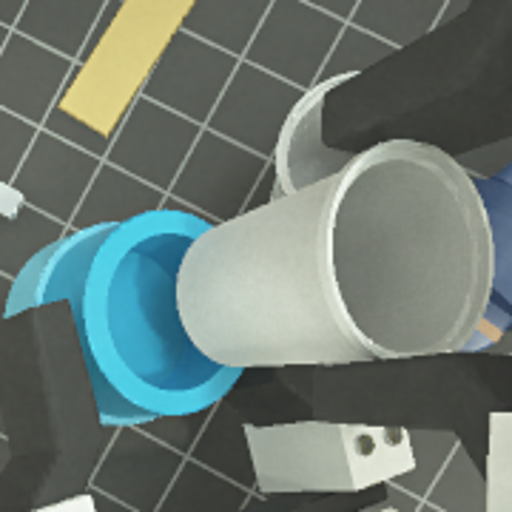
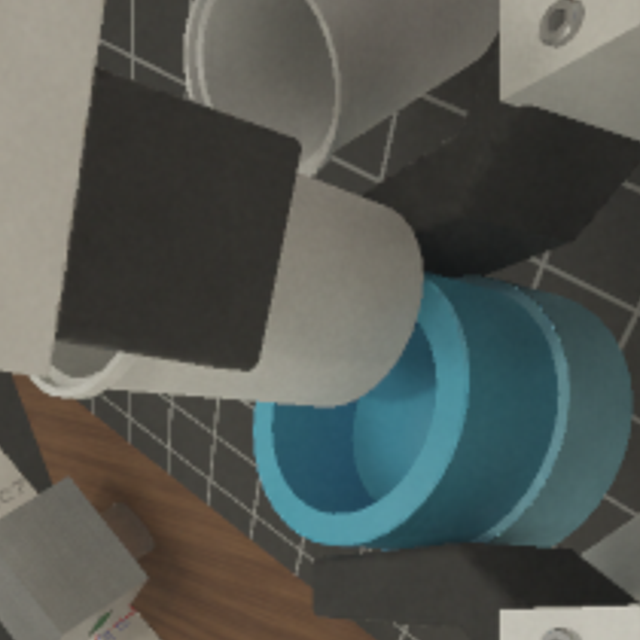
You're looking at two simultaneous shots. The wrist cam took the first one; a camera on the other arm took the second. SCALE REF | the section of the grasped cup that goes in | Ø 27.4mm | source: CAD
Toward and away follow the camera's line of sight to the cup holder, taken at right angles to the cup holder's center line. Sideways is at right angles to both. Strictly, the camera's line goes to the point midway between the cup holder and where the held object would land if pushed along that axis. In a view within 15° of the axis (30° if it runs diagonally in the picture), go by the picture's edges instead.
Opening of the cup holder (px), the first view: (174, 312)
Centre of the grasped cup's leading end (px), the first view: (235, 295)
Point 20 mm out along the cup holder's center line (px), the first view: (241, 297)
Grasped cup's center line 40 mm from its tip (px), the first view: (396, 258)
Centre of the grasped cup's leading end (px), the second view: (341, 307)
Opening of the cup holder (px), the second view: (346, 407)
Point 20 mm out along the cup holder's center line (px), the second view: (237, 390)
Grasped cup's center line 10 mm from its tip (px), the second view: (288, 295)
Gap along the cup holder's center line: 0.9 mm
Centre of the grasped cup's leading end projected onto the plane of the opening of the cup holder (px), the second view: (345, 308)
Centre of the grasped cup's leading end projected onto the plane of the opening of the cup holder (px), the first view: (232, 296)

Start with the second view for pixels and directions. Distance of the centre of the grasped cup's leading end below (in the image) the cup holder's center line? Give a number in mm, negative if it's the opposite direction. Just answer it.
-13.0

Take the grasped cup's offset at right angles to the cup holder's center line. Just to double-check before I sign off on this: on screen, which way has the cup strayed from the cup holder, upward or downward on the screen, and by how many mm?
Upward, 13.0 mm

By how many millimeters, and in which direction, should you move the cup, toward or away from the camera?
5.2 mm toward the camera

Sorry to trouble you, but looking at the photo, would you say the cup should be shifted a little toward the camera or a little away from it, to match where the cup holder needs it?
toward
